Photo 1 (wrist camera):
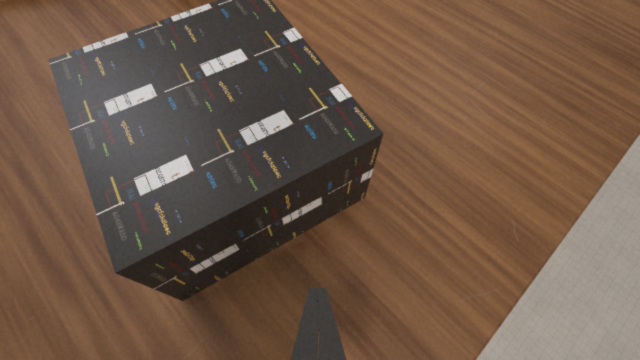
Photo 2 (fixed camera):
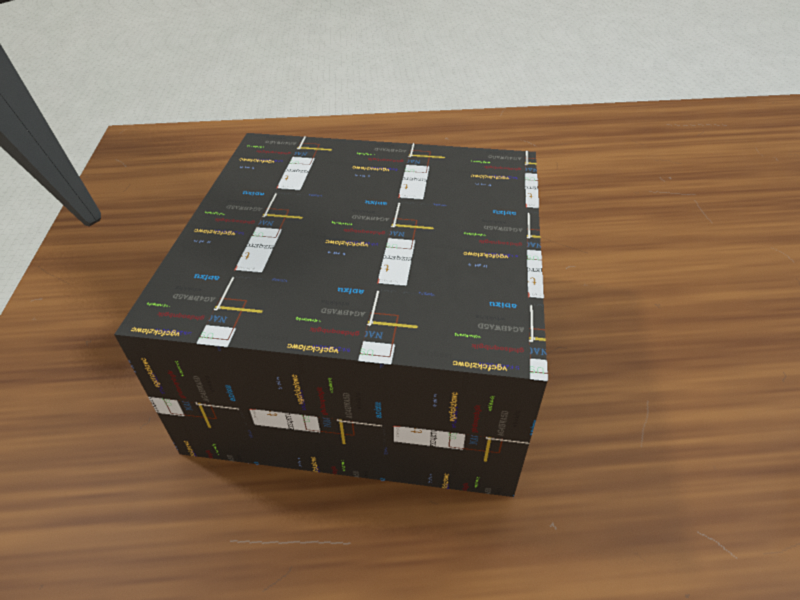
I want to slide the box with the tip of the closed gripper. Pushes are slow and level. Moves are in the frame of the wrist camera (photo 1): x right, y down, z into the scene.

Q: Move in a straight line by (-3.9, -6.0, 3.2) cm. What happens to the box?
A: It slides along with almost no turn.
